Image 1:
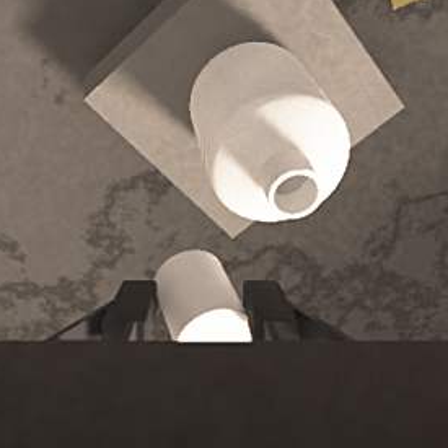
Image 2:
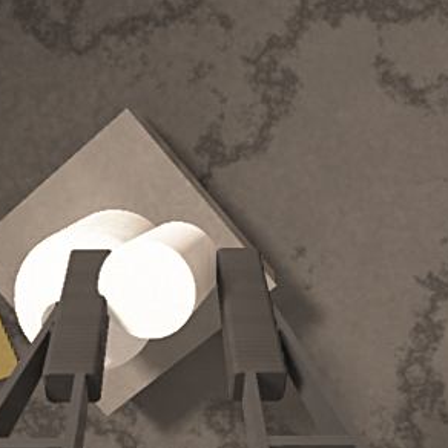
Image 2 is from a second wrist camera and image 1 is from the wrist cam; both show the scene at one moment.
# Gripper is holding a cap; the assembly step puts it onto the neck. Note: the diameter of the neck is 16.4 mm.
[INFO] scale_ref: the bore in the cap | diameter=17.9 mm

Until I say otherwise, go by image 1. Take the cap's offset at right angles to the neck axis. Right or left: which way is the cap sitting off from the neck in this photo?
left
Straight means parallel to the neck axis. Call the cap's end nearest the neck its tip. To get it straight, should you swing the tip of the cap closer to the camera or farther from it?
farther
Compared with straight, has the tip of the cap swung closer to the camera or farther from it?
closer
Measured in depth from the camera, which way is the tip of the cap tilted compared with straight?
Toward the camera
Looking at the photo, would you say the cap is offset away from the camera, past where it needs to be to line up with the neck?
Yes
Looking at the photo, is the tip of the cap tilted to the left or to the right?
To the left.
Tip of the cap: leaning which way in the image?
Left
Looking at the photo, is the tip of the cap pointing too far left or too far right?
It's pointing too far left.
